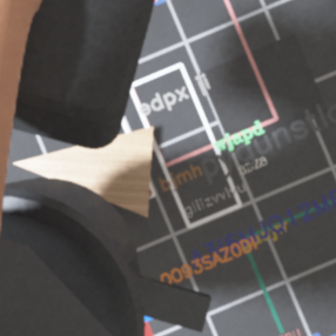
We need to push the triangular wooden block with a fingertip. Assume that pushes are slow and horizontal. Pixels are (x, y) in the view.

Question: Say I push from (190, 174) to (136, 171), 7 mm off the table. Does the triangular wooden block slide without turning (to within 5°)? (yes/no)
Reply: yes
